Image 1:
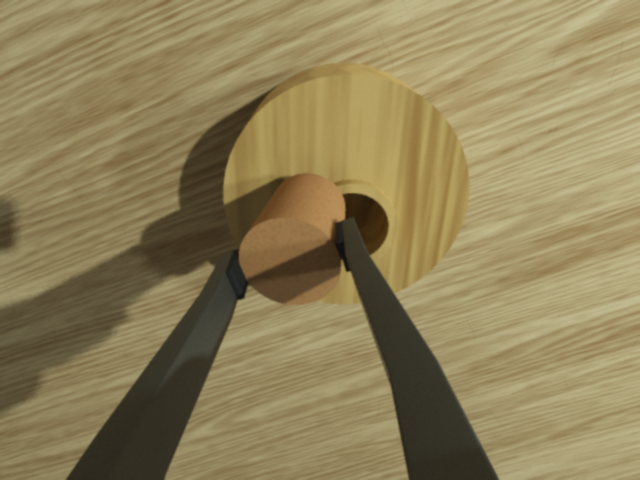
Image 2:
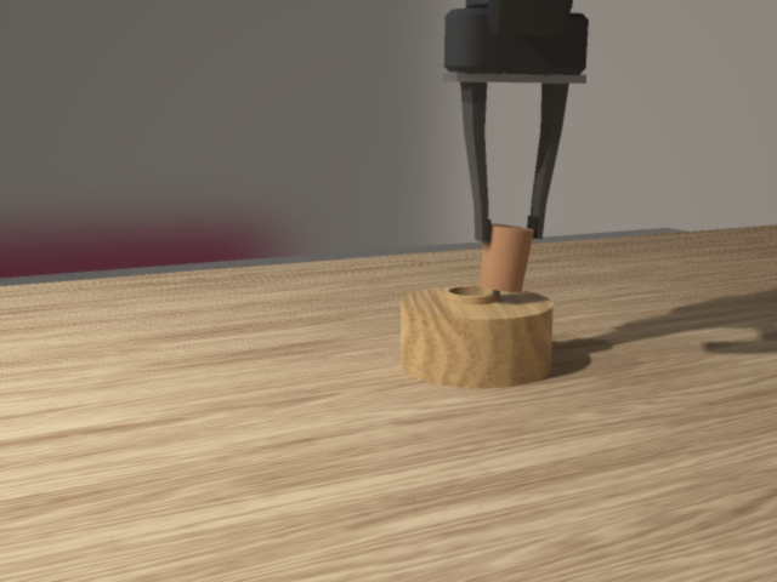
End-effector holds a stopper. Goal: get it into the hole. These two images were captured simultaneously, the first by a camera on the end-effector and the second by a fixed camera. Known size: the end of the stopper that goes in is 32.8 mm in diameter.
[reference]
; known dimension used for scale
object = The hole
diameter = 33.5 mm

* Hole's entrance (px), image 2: (471, 291)
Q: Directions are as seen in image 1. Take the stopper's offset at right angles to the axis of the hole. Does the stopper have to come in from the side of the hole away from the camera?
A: No
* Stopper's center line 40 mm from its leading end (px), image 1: (291, 257)
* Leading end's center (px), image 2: (500, 287)
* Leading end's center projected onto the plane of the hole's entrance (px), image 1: (309, 203)
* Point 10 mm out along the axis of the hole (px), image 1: (352, 238)
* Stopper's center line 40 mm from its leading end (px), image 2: (508, 232)
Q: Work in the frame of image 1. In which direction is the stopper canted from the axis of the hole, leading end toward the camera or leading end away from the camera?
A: Toward
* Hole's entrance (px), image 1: (351, 228)
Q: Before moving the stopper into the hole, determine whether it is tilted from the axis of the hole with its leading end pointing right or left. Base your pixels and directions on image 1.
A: Right
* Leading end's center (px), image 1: (308, 207)
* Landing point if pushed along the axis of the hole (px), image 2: (500, 294)
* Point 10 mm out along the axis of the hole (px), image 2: (471, 277)
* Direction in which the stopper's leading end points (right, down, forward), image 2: [-0.13, 0.98, 0.15]
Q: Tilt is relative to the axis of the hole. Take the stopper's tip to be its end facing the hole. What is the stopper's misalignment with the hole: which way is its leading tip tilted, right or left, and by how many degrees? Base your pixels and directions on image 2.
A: Left, 7 degrees
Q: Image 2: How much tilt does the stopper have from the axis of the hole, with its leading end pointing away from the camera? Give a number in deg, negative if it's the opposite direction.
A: -4
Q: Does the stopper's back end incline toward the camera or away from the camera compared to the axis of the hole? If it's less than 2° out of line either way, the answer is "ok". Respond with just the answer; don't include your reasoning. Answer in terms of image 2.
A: Away
